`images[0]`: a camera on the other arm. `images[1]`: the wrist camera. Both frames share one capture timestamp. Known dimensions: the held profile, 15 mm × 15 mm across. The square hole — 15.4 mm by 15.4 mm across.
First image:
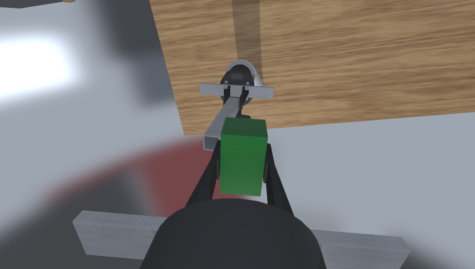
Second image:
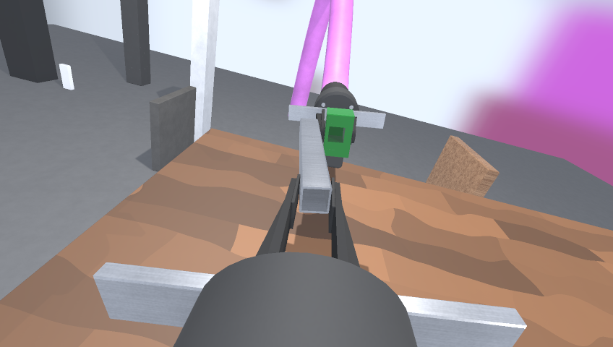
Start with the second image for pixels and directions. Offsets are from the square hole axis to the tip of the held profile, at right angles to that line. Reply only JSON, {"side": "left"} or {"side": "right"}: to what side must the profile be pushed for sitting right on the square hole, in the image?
{"side": "right"}

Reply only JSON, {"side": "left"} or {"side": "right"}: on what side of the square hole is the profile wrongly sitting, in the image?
{"side": "left"}

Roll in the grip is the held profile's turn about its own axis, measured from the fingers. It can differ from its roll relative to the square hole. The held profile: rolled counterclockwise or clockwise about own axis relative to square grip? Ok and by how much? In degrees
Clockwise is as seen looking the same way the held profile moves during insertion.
0°

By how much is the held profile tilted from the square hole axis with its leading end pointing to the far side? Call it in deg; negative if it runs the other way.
0

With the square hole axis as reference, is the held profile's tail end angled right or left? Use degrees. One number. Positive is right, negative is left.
6

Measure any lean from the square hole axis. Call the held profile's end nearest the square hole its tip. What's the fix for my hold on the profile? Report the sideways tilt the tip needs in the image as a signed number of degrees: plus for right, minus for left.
6°

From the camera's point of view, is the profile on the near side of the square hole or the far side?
The near side.

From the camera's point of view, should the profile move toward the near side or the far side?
Toward the far side.
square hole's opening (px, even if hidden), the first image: (240, 148)
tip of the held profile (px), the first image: (211, 143)
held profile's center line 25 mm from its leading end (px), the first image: (218, 131)
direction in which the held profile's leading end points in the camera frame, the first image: [-0.16, 0.44, -0.88]
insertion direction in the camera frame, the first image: [-0.06, 0.44, -0.89]
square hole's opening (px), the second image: (336, 134)
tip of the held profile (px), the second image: (308, 127)
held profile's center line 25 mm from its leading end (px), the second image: (309, 137)
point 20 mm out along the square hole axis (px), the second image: (336, 142)
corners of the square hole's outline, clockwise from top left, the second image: (329, 126), (345, 127), (343, 142), (327, 141)
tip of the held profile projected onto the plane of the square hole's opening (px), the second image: (310, 118)
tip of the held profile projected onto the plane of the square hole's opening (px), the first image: (205, 161)
